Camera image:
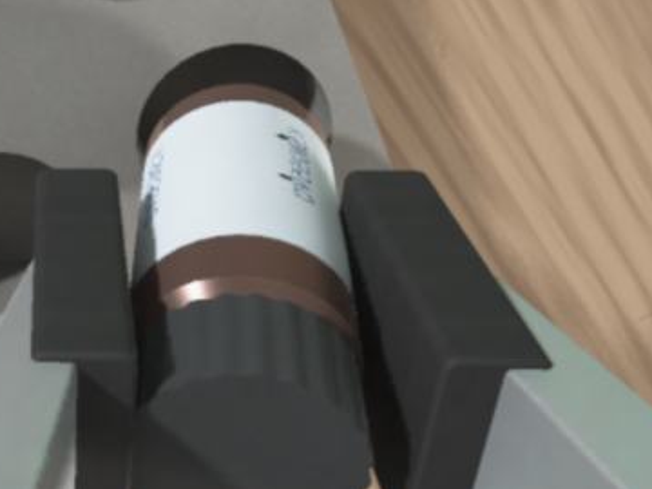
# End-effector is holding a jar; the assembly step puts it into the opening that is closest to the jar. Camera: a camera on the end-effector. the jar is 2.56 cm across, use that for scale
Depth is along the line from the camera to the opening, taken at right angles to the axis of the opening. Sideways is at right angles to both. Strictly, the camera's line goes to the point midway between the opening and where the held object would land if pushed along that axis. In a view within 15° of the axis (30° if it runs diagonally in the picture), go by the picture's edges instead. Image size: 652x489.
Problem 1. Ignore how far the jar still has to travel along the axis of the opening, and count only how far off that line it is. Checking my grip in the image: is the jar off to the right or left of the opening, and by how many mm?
Left, 0.8 mm
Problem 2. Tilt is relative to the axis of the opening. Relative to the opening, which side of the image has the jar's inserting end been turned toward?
Right
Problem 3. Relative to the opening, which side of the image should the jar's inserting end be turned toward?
Left
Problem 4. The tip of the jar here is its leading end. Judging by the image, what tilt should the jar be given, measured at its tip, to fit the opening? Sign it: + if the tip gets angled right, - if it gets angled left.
-10°
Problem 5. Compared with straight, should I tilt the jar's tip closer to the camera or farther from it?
Farther from the camera.
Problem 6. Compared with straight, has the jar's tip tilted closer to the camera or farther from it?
Closer to the camera.
